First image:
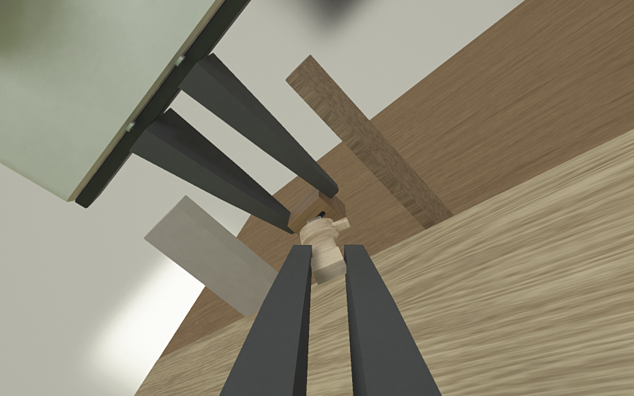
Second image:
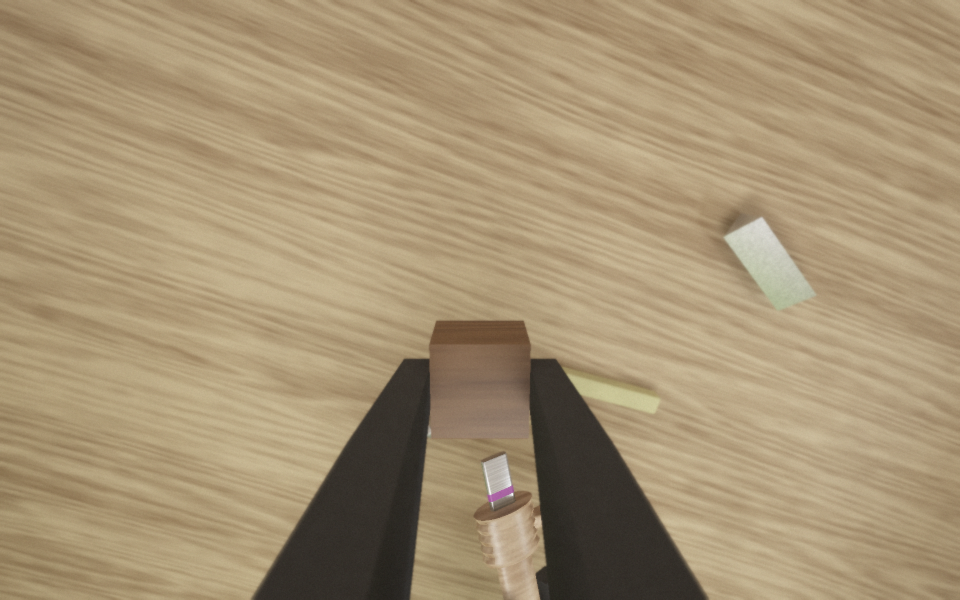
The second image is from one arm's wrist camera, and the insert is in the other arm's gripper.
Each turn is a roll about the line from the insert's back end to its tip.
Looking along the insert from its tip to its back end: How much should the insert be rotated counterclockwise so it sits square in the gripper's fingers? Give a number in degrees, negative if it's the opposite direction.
21.1

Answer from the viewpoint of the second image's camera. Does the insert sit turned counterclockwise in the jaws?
No

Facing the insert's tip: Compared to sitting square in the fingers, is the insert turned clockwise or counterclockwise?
Clockwise

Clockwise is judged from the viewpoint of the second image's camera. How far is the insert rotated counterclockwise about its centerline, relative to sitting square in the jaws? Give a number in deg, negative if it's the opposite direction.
-21.1
